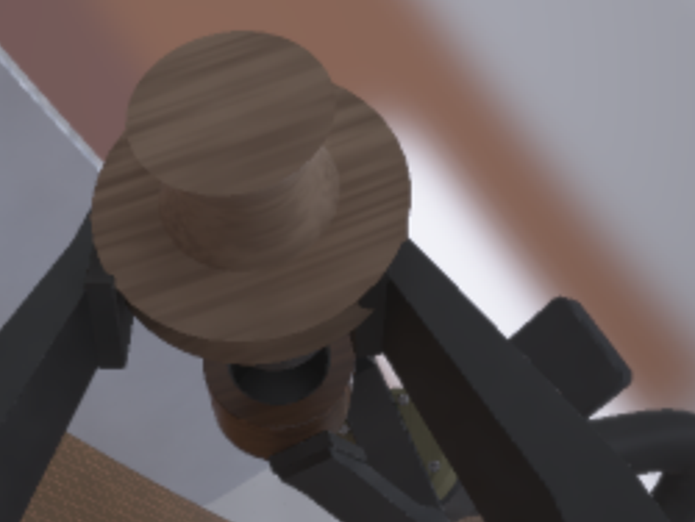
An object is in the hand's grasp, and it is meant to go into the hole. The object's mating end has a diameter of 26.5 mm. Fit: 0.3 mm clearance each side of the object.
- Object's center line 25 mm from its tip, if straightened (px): (273, 267)
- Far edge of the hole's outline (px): (276, 315)
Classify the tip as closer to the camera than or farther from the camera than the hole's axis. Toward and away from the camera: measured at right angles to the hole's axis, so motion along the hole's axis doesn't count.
Closer
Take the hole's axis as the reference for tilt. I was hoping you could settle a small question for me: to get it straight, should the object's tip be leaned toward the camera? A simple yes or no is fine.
Yes
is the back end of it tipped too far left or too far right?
left
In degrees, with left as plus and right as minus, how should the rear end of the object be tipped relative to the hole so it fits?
-4°
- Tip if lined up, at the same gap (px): (275, 308)
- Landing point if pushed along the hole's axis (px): (279, 369)
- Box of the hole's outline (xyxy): [230, 315, 327, 402]
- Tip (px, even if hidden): (276, 321)
